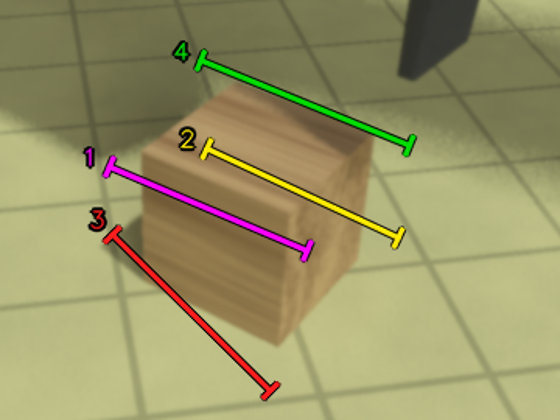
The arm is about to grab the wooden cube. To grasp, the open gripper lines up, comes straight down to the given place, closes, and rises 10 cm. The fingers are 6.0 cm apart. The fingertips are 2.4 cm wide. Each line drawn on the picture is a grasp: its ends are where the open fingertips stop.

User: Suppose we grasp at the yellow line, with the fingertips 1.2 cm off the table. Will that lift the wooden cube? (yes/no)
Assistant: yes
